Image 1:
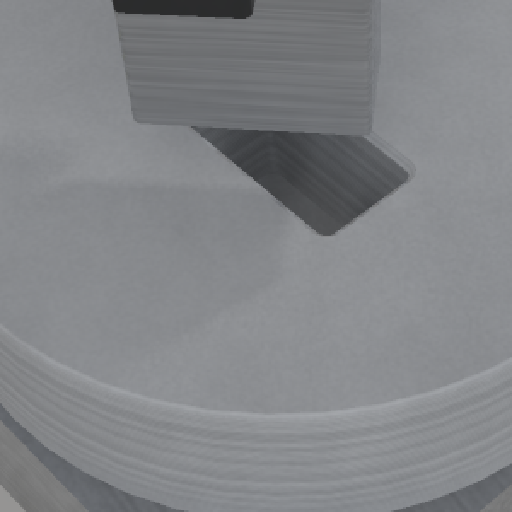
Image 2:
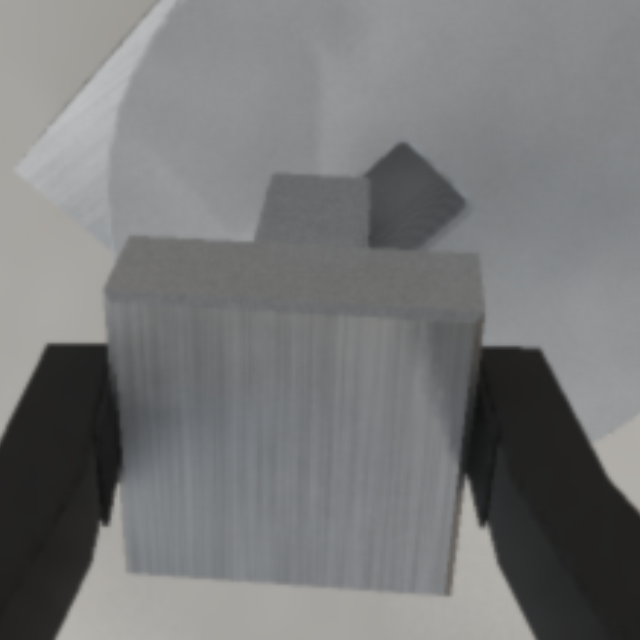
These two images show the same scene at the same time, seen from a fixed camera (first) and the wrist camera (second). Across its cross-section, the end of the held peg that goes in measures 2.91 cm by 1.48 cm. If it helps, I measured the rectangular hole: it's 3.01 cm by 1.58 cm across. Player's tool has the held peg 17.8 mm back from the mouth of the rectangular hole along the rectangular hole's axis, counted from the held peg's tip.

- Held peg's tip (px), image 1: (258, 85)
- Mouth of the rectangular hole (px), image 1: (293, 140)
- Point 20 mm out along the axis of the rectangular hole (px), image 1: (286, 30)
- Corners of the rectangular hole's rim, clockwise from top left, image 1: (176, 111), (264, 54), (413, 171), (325, 234)
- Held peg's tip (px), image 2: (318, 264)
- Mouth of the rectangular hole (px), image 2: (370, 233)
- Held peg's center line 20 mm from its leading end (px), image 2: (308, 330)
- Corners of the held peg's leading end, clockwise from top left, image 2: (269, 172), (372, 177), (362, 349), (269, 344)
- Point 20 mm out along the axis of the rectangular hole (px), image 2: (366, 290)
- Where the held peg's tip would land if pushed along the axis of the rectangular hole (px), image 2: (325, 216)
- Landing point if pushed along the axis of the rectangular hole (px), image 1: (267, 181)

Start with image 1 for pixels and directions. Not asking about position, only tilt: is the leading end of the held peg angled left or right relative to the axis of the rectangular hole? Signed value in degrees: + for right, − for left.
0

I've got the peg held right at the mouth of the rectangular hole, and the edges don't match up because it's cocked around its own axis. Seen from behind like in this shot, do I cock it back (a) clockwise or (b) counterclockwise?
a

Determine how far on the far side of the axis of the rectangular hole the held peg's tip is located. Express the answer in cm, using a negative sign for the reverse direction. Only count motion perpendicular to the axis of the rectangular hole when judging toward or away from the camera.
-0.7

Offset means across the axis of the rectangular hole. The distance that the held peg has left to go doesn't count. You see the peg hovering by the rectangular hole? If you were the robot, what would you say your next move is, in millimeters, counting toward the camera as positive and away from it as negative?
-7 mm

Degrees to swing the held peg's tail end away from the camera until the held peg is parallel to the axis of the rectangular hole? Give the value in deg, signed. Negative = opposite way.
0

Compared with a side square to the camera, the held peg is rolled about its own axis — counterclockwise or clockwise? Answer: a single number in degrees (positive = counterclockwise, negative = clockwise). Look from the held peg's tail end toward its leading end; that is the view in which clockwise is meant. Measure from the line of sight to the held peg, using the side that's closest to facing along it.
-10

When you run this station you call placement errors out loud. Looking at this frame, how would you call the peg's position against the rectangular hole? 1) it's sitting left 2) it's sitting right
1

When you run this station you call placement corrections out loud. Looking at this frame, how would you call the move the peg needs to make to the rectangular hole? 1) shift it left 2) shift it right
2
